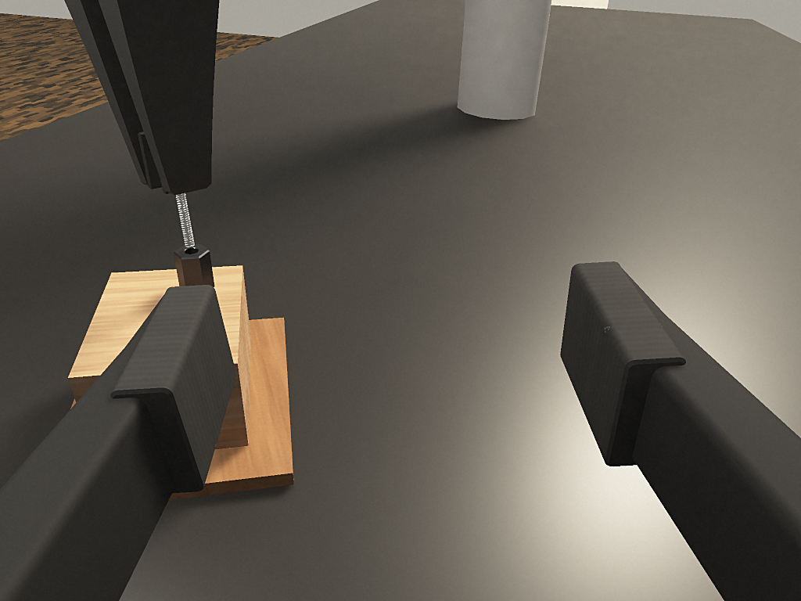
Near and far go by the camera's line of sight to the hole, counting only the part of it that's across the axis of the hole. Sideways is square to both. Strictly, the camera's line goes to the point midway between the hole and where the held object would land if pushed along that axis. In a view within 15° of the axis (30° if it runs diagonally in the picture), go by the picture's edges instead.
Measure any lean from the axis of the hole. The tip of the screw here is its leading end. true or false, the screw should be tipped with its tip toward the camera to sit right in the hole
false
